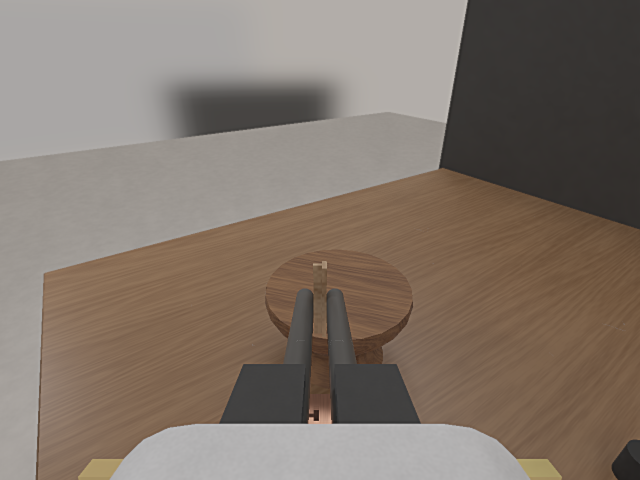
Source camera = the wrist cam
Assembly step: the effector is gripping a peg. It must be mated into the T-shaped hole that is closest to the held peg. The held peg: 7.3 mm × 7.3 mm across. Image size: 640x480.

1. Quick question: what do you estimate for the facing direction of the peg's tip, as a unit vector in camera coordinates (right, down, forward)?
[0.00, 0.87, 0.49]

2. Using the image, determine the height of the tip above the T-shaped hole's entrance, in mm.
76.9 mm

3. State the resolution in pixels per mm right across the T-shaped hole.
1.4

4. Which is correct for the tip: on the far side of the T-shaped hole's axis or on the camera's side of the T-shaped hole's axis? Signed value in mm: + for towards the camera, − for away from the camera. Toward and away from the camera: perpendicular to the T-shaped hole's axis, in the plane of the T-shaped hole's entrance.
-2.4

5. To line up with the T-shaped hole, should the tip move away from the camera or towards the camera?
Towards

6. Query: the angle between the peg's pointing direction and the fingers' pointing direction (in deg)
71°

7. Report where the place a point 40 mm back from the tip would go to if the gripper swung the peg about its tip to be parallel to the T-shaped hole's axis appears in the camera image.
[319, 278]

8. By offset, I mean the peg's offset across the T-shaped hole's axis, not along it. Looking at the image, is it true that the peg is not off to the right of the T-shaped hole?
No

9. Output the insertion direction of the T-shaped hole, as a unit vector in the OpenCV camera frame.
[0.00, 0.87, 0.49]

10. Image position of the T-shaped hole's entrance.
[313, 415]

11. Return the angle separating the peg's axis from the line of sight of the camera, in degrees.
46°

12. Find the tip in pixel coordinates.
[319, 332]

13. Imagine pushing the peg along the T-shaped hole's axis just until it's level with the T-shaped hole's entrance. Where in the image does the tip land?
[319, 412]
